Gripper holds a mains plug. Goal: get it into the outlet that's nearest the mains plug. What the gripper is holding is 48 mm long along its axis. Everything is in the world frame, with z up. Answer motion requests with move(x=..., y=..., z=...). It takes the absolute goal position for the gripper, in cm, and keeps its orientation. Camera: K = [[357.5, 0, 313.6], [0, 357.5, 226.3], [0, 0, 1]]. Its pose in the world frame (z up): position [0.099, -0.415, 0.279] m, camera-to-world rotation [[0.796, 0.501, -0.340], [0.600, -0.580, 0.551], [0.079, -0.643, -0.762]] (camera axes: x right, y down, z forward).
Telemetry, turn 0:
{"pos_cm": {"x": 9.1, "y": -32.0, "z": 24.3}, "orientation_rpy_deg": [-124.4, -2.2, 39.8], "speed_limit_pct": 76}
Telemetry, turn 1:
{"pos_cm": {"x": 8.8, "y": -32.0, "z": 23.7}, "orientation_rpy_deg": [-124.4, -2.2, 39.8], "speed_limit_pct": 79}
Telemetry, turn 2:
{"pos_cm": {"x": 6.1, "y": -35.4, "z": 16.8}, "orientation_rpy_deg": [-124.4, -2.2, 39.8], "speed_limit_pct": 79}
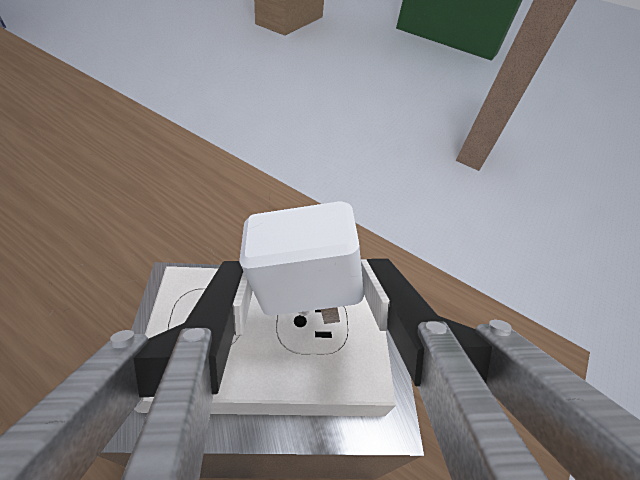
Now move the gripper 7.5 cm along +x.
move(x=13.6, y=-35.4, z=16.8)
